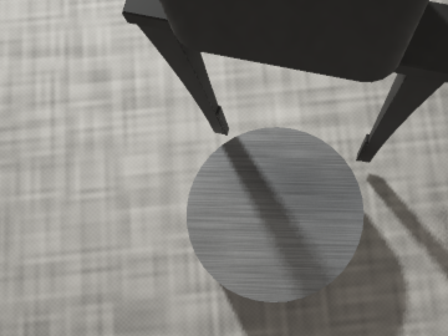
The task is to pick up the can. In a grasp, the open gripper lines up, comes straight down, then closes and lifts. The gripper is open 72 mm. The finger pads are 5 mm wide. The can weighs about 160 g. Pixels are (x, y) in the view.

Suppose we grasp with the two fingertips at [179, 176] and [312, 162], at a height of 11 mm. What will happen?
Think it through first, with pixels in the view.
Way in: a finger hits the can at [315, 145].
Answer: A finger hits the can on the way in.
